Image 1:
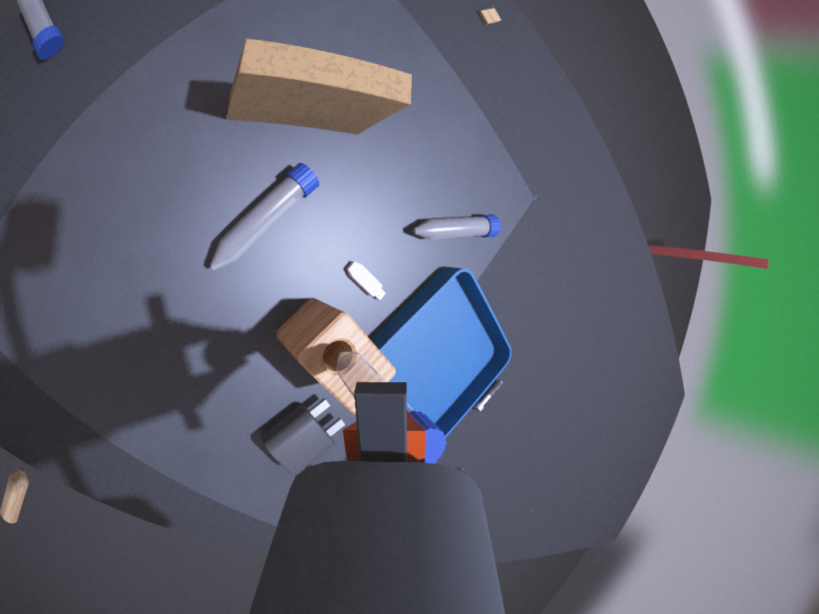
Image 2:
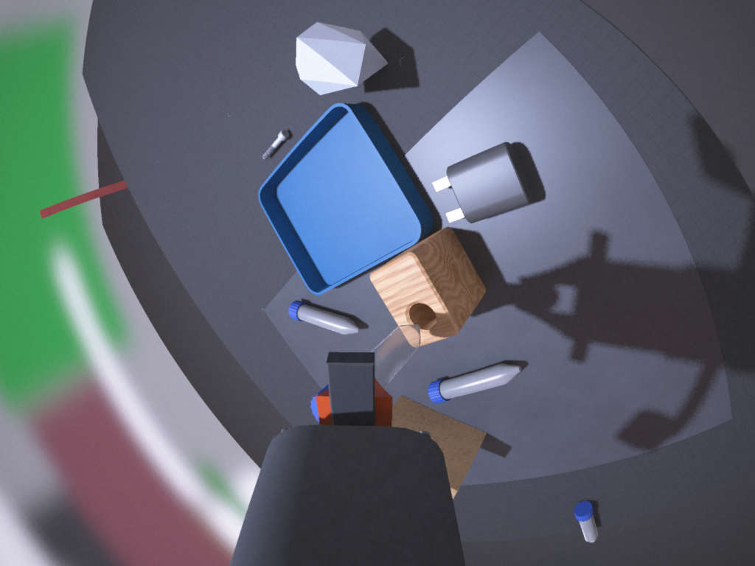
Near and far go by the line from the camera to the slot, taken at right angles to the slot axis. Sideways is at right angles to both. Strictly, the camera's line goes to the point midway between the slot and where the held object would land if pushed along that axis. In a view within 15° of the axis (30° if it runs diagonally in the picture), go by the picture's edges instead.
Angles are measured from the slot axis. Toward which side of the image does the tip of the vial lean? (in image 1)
Right
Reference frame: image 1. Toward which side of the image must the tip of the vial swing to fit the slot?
Left
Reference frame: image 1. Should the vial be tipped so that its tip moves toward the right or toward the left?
Its tip should move toward the left.
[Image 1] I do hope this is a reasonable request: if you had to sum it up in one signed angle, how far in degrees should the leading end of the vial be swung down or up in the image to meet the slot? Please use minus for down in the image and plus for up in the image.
-7.1°
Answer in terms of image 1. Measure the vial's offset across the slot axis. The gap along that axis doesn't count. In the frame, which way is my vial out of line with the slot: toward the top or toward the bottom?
top
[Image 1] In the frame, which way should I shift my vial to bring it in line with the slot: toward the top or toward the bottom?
bottom
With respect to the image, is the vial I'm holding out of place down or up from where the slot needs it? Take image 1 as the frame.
up
